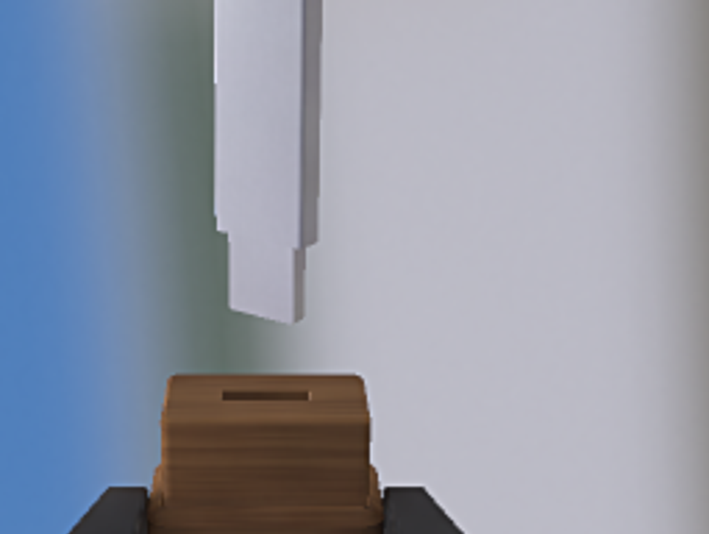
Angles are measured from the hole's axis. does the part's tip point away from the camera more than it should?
yes

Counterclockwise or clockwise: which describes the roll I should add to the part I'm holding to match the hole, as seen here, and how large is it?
Counterclockwise, 36°.
